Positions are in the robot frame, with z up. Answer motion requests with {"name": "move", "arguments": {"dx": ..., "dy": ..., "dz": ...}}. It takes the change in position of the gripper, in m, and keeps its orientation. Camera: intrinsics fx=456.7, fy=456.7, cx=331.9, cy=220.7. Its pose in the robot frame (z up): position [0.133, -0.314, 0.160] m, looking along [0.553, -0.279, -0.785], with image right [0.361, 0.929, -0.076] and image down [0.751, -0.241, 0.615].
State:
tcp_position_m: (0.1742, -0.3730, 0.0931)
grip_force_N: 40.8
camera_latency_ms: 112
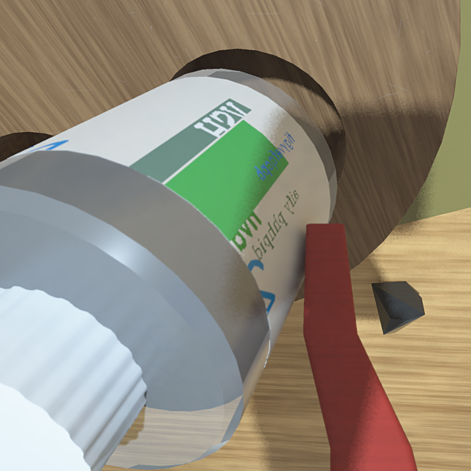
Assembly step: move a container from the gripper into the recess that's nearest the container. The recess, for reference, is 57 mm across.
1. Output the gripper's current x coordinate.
0.1742
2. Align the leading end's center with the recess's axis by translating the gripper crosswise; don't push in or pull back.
{"name": "move", "arguments": {"dx": 0.0017, "dy": -0.0014, "dz": 0.0000}}
